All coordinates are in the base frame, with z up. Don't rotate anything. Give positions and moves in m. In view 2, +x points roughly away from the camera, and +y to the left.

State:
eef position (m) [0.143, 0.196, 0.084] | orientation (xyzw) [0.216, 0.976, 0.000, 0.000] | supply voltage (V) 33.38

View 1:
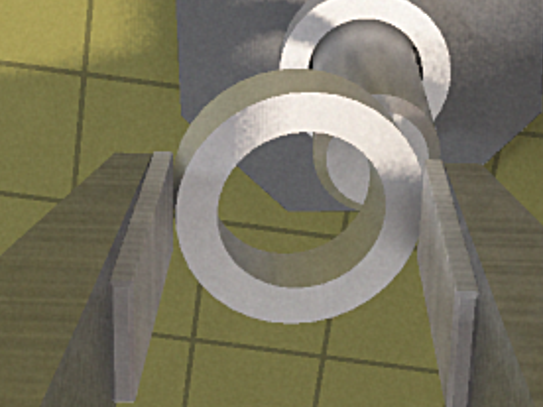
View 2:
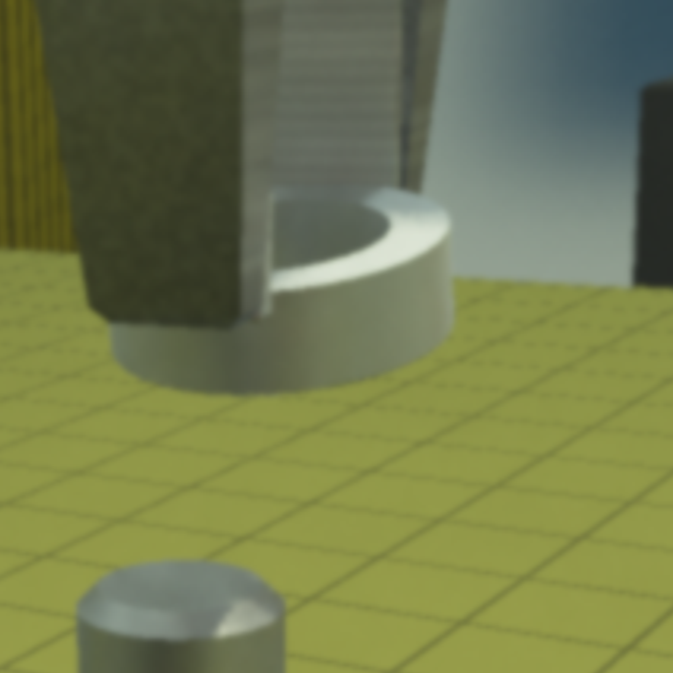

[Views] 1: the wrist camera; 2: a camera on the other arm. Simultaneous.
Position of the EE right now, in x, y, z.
[0.143, 0.196, 0.084]
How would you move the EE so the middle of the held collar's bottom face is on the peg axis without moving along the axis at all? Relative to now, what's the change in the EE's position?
[-0.009, 0.010, 0.000]
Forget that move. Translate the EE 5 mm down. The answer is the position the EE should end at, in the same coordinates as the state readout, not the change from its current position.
[0.143, 0.196, 0.079]
